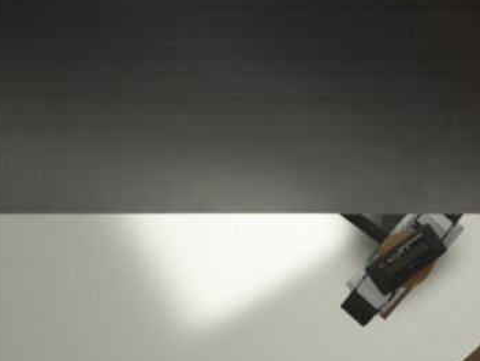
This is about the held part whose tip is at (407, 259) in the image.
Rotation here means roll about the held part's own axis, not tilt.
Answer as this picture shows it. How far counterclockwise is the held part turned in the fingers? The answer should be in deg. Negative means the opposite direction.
-12
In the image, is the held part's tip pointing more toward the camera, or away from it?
toward
